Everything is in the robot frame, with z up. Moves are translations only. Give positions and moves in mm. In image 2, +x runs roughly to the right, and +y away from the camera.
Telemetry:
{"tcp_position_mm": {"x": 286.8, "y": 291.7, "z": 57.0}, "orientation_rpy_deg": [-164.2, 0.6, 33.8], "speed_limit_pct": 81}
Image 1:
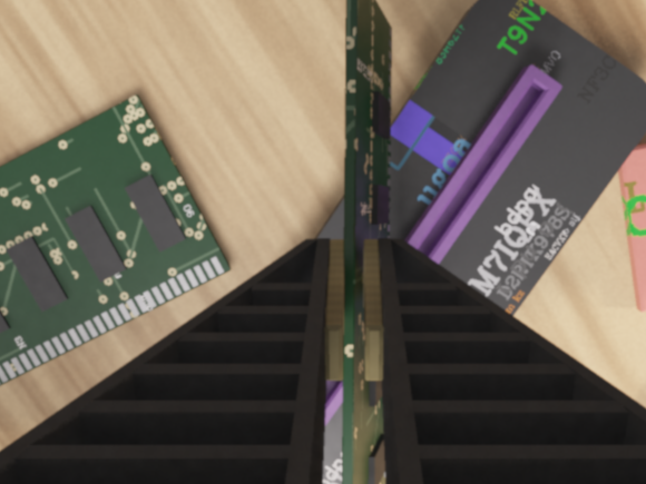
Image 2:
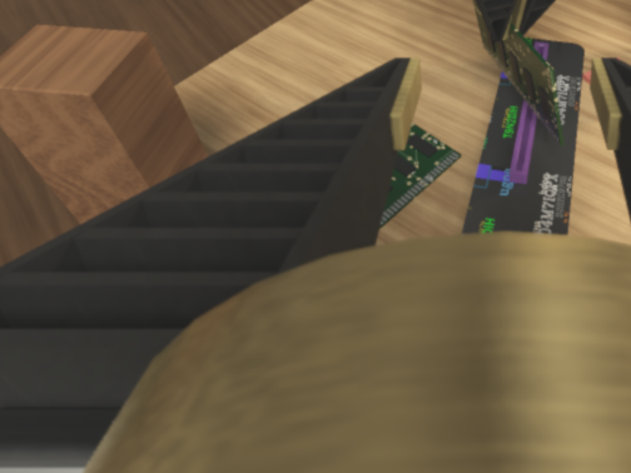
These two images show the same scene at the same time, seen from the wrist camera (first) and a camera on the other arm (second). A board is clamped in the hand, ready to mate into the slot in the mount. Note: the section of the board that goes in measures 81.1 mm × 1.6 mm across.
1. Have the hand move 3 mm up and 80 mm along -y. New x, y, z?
{"x": 286.8, "y": 211.7, "z": 60.0}
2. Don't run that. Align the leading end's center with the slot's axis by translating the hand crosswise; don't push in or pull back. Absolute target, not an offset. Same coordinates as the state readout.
{"x": 292.7, "y": 291.2, "z": 57.0}
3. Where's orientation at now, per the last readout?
[-164.2, 0.6, 33.8]
